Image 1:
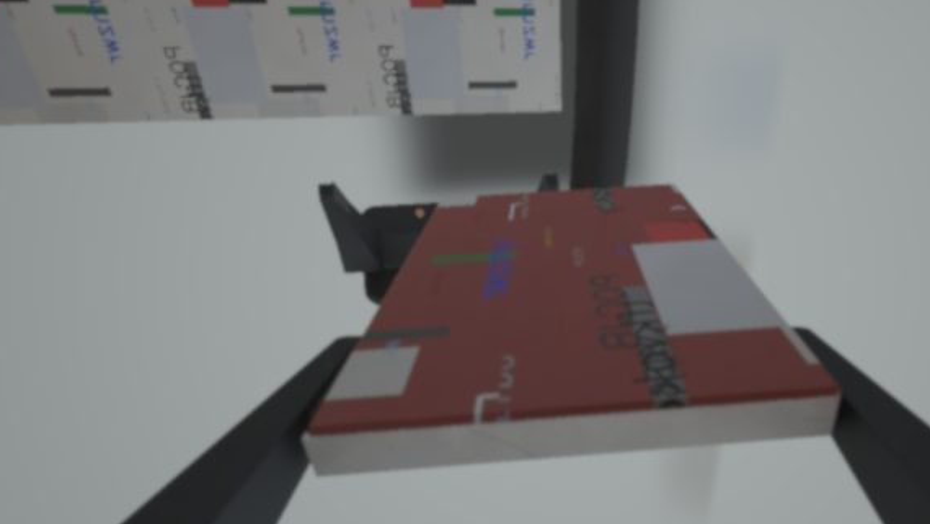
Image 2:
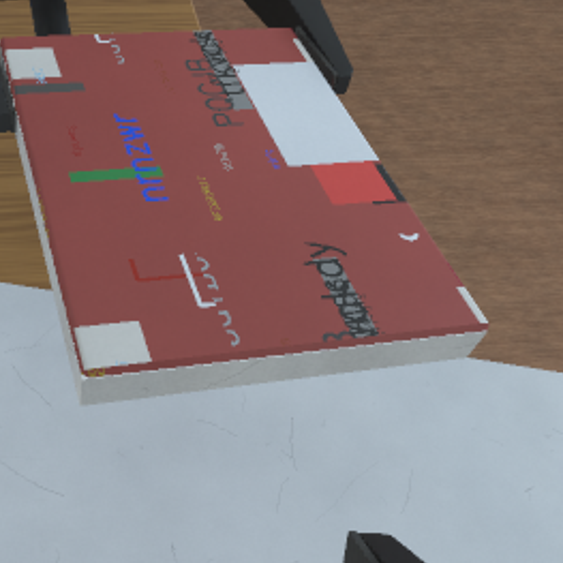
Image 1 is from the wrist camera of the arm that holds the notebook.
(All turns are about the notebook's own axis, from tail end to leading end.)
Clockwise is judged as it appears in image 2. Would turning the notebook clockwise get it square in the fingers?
no
